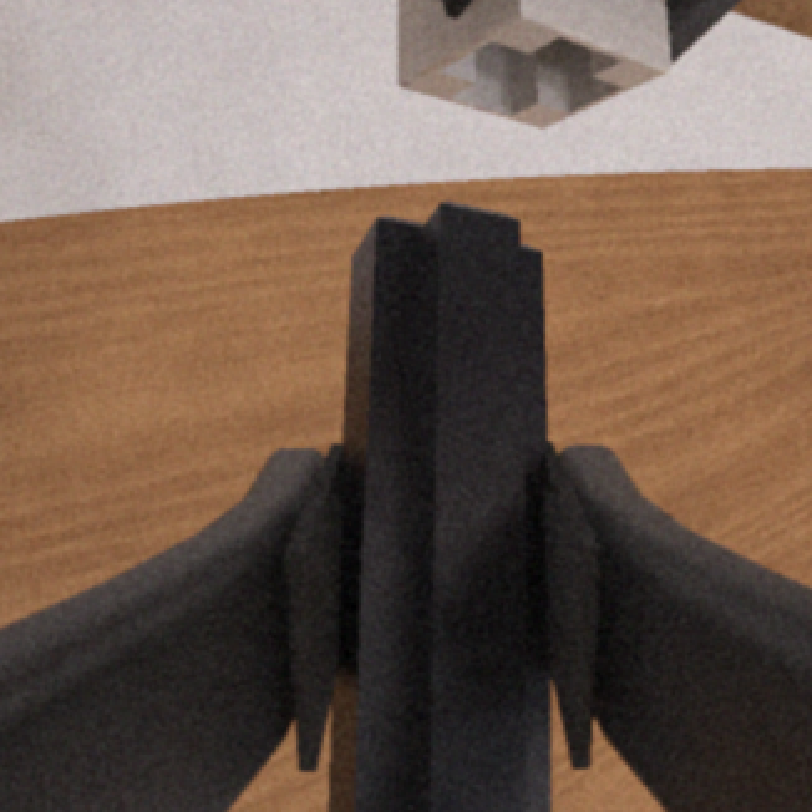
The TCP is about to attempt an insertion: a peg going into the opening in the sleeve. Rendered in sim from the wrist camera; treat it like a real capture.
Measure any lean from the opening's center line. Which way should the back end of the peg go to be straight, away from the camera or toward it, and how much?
Away from the camera, 13 degrees.

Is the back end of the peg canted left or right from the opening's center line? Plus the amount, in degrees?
Left, 1 deg

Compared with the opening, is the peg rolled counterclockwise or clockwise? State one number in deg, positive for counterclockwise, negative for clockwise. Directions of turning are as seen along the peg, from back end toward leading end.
15

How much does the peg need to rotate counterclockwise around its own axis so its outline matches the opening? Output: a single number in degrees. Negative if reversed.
-15

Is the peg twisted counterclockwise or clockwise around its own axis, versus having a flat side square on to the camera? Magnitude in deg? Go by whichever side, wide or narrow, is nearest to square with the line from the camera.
Clockwise, 21 deg

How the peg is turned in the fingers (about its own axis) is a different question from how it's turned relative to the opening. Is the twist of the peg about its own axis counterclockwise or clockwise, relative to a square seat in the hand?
Clockwise

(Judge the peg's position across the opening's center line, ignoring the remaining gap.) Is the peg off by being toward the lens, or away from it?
Away from the lens, 2 mm.

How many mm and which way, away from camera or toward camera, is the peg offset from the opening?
2 mm away from the camera.

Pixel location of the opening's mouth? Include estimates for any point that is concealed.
x=533, y=79

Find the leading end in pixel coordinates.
x=446, y=243

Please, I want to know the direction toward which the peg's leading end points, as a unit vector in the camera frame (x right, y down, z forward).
[0.02, -0.94, 0.35]

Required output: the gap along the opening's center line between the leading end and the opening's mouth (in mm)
18 mm

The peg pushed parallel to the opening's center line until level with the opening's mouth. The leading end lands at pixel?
x=445, y=87

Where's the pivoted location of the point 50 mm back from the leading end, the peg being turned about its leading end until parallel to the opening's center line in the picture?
x=450, y=732

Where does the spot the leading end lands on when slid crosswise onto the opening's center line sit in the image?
x=539, y=237
